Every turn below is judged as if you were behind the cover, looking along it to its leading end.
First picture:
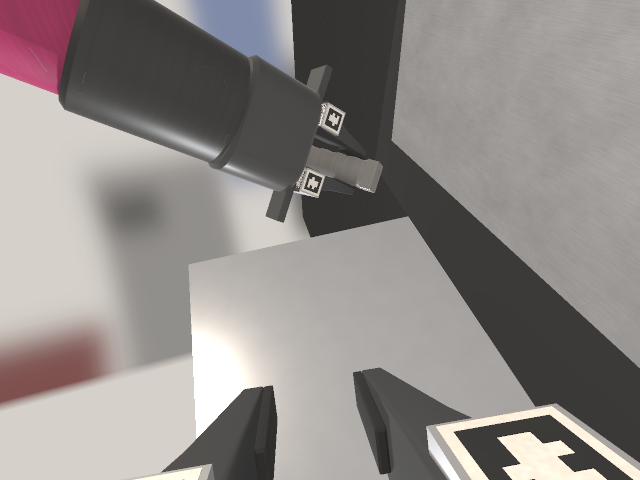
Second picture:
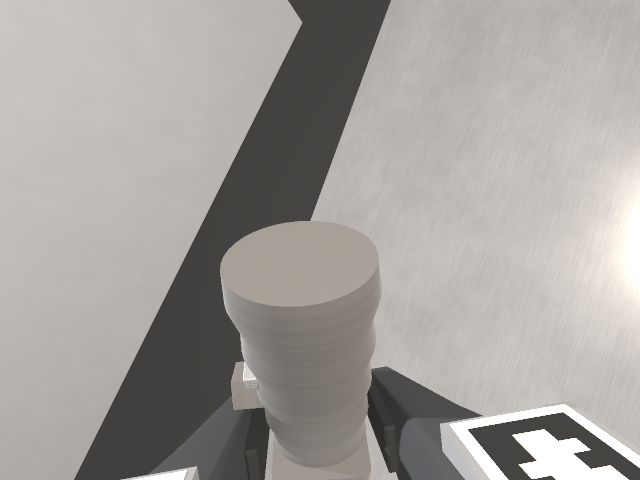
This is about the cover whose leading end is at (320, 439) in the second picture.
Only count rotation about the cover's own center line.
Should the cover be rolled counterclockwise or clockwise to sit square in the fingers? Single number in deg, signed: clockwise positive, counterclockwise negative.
-4.4
